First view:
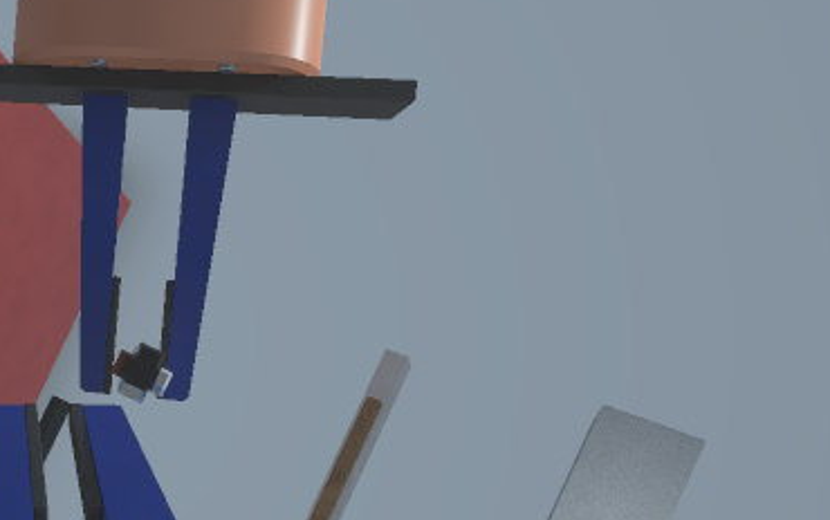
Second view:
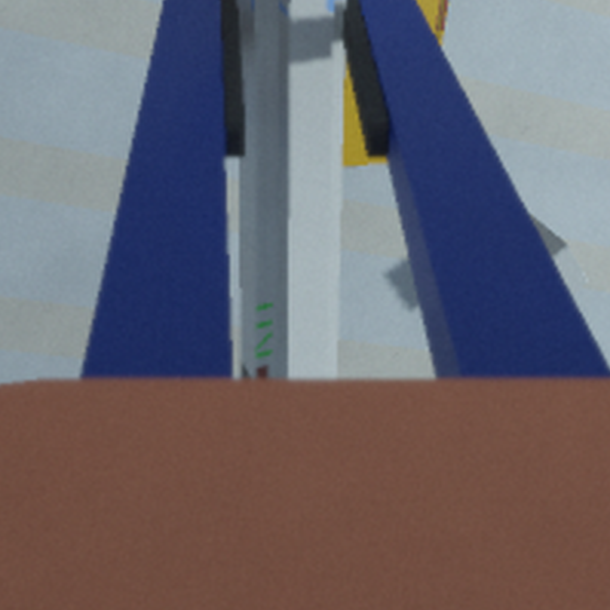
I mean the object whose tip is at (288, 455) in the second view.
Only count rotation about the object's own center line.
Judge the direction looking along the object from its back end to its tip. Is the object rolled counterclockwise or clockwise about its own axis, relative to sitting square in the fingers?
Counterclockwise
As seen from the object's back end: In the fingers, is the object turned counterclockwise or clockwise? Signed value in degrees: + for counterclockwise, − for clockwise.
20
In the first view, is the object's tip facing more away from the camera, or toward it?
Toward
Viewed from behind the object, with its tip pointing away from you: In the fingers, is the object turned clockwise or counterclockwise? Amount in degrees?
20° counterclockwise
